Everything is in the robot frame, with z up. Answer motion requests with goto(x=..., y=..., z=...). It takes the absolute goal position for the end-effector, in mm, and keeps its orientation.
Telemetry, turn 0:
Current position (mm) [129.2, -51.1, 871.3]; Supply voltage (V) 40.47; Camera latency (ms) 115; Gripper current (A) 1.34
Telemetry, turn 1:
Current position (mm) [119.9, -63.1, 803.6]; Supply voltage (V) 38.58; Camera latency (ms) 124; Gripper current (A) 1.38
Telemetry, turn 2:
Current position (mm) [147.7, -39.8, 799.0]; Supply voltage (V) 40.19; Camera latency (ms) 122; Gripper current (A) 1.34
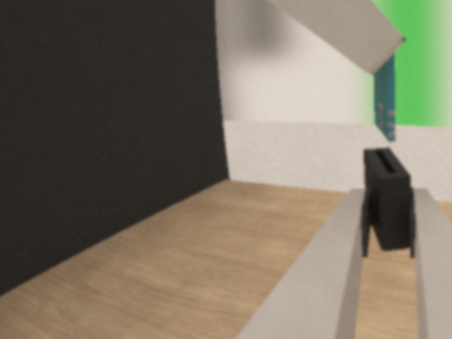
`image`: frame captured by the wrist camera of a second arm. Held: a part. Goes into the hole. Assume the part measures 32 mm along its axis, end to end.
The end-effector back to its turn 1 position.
goto(x=119.9, y=-63.1, z=803.6)
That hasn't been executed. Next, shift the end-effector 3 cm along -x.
goto(x=117.7, y=-39.8, z=799.0)
